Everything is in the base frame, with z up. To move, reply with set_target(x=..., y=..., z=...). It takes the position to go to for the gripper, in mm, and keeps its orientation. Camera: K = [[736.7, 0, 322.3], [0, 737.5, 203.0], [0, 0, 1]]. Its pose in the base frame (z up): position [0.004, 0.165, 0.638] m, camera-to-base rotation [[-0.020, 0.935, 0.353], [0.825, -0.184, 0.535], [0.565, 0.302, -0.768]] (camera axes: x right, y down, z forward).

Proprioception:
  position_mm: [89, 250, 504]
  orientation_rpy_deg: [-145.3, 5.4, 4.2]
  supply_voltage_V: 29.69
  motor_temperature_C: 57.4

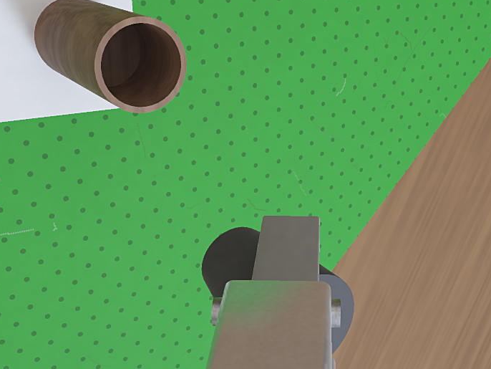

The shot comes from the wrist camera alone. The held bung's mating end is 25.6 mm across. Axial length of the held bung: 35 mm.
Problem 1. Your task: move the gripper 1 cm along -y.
set_target(x=89, y=240, z=504)
